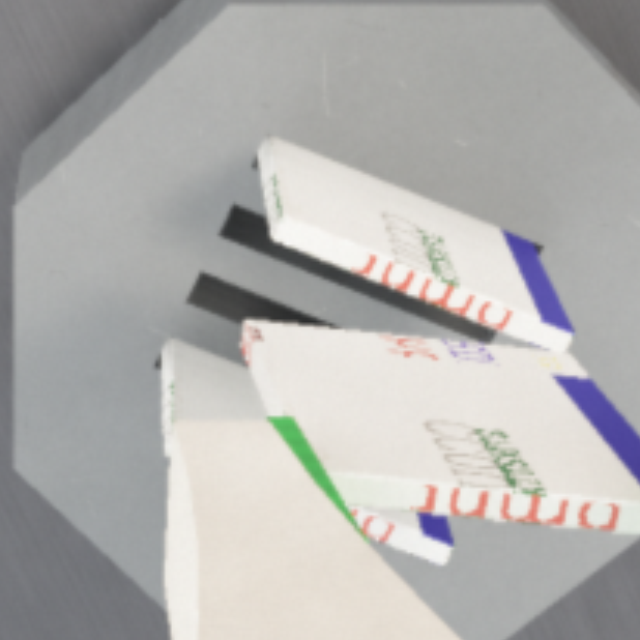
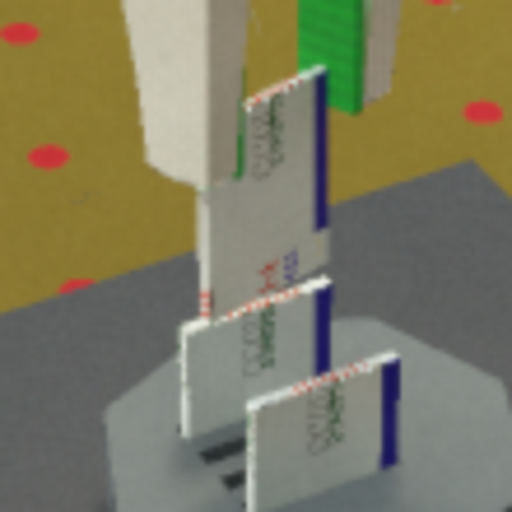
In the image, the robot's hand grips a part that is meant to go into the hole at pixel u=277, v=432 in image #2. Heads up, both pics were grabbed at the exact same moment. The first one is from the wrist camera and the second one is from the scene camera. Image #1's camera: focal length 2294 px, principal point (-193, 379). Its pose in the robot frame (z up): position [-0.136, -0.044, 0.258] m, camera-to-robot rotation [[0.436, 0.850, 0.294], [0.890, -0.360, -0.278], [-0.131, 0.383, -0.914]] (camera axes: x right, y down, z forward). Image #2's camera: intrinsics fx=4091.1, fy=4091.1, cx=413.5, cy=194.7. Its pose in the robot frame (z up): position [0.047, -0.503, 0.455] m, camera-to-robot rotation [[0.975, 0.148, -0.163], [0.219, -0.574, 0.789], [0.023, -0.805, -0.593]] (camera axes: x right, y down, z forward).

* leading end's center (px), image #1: (403, 348)
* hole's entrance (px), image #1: (362, 274)
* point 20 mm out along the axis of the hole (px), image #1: (385, 364)
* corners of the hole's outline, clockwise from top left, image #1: (233, 203), (507, 314), (489, 346), (217, 235)
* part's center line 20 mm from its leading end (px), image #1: (461, 439)
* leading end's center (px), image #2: (265, 291)
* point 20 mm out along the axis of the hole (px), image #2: (278, 324)
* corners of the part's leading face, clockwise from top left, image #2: (200, 320), (318, 257), (329, 262), (210, 325)
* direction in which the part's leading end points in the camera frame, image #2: [-0.01, 0.86, 0.50]
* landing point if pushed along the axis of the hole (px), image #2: (265, 421)
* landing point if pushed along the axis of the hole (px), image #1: (372, 241)
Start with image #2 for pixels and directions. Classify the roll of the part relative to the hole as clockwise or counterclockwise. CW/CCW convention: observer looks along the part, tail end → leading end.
counterclockwise
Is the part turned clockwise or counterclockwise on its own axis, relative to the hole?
counterclockwise
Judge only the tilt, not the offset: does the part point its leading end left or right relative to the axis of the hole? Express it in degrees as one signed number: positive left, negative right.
-1
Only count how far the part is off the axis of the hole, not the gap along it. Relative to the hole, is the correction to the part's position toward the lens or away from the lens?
Toward the lens
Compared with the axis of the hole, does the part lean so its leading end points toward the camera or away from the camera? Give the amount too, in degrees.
6° toward
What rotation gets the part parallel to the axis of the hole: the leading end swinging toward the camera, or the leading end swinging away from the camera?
away
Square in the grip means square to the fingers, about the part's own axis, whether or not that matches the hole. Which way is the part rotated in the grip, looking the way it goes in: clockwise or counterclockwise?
clockwise
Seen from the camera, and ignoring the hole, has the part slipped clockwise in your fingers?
Yes
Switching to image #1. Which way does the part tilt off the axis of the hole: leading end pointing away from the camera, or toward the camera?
away
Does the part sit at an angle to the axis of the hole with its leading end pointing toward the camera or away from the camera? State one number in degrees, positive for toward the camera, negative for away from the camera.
-3
